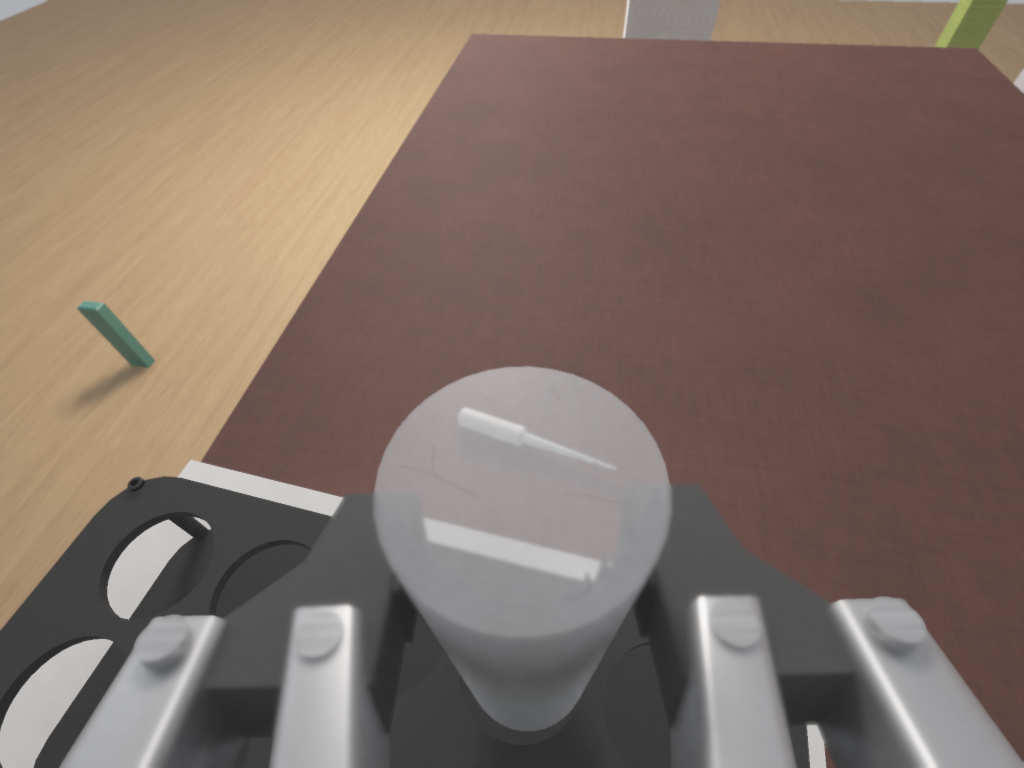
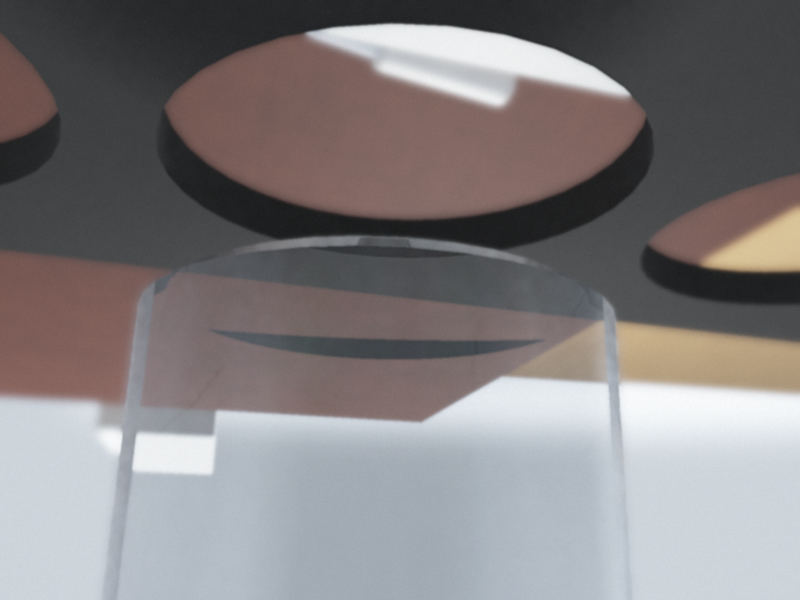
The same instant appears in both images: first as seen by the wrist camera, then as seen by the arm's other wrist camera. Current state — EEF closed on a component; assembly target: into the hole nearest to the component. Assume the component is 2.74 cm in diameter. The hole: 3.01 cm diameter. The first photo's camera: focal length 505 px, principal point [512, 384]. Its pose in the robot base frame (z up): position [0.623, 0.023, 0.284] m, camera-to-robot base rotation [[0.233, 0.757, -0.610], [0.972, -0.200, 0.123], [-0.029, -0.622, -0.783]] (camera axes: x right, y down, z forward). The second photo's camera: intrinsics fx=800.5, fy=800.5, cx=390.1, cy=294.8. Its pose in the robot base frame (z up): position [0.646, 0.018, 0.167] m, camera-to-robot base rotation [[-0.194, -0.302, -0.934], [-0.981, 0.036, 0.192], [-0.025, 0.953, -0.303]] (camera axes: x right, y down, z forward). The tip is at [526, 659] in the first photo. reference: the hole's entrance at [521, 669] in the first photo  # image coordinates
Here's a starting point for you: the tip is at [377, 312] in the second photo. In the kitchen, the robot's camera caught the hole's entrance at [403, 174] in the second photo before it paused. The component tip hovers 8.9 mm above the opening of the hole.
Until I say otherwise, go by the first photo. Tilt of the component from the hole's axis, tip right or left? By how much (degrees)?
0°
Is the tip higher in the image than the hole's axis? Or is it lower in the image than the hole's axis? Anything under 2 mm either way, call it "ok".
ok
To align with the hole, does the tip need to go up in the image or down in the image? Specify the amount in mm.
down, 1 mm
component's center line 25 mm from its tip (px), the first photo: [526, 634]
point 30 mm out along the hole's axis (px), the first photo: [519, 641]
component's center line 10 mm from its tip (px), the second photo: [372, 483]
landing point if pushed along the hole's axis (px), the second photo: [382, 177]
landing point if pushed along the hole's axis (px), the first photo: [527, 666]
